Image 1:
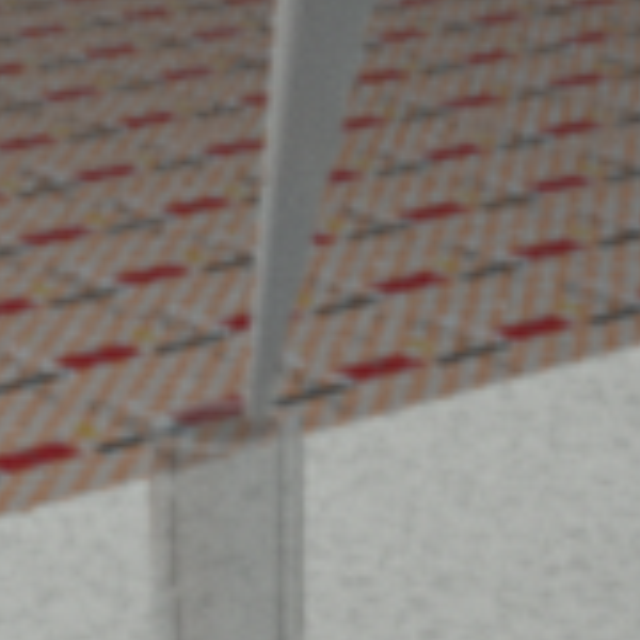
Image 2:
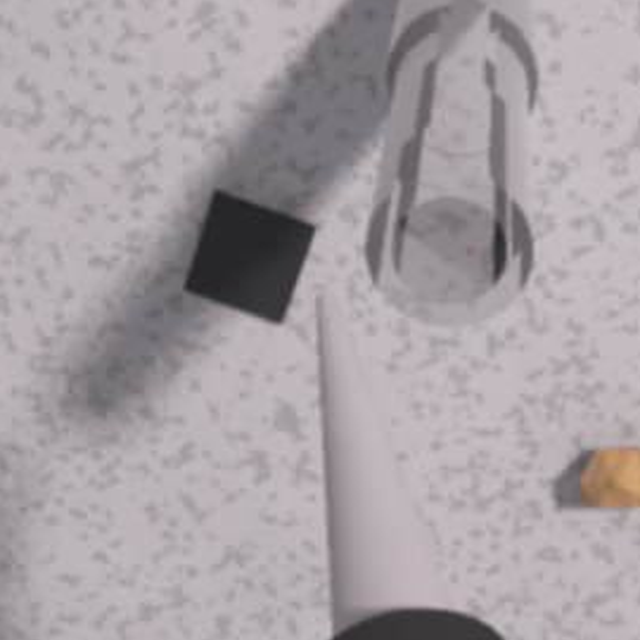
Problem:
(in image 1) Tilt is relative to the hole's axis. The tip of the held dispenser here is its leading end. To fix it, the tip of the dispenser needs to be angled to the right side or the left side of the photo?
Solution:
It needs to be angled to the right side.

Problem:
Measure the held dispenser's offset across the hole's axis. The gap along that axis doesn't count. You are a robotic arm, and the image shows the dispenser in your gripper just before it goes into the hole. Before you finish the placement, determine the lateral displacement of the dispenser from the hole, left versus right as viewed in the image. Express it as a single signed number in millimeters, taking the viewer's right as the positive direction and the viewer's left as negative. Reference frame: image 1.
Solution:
+3.2 mm

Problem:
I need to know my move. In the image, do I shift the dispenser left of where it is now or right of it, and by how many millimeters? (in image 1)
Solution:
Left of it, 3.2 mm

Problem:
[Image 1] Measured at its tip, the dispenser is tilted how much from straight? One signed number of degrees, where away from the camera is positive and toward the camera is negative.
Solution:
-12°

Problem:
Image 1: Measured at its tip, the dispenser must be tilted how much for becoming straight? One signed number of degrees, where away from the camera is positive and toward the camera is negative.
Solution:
+12°

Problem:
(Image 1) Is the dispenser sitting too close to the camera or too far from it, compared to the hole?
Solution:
Too close

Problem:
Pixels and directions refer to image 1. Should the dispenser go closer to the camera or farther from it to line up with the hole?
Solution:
Farther
